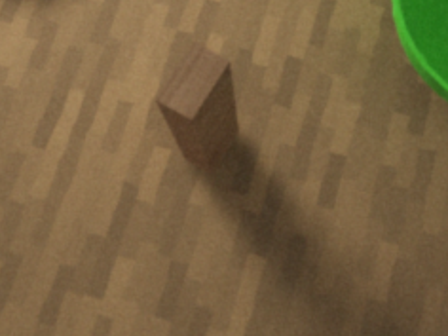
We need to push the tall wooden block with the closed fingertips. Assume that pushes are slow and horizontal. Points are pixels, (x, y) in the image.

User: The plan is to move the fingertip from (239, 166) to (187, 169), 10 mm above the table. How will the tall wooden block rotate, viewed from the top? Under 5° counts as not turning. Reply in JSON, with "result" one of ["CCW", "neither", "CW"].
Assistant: {"result": "CW"}
